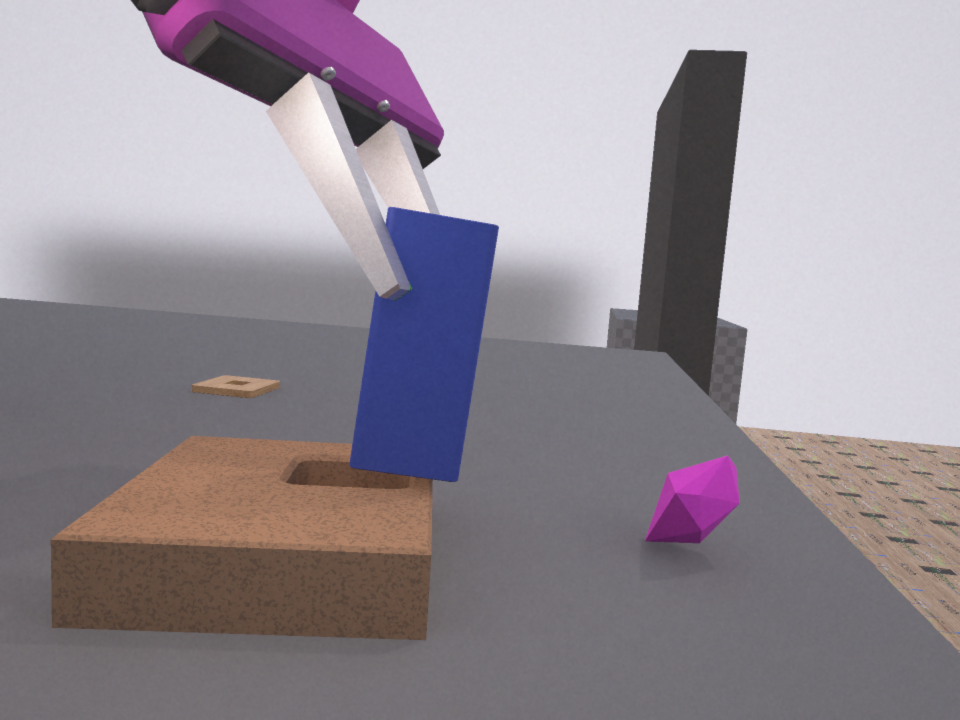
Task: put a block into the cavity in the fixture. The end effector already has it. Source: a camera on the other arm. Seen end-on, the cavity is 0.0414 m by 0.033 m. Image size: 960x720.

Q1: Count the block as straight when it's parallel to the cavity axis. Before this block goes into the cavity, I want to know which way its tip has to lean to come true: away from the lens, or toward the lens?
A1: Away from the lens
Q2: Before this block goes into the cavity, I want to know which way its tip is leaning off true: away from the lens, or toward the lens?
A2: Toward the lens
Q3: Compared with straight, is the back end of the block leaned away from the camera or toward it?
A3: Away from the camera
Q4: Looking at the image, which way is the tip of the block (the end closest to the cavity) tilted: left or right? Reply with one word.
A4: left
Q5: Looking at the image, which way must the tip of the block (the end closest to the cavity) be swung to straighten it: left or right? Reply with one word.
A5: right
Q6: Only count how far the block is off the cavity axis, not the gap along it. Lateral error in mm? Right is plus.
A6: 18 mm
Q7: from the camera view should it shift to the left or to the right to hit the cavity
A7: to the left
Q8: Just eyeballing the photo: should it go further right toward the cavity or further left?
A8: It should go further left.
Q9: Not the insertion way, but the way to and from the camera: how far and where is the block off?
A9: 8 mm too close to the camera
